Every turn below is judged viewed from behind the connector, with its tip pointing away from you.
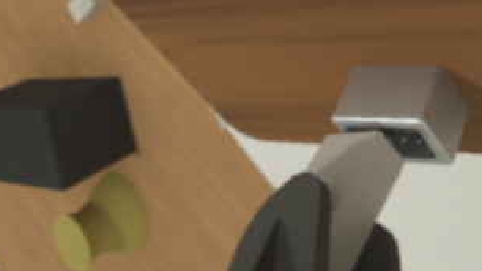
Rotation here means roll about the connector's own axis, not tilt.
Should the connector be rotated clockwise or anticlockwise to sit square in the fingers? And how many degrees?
8 degrees anticlockwise

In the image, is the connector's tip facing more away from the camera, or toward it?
away
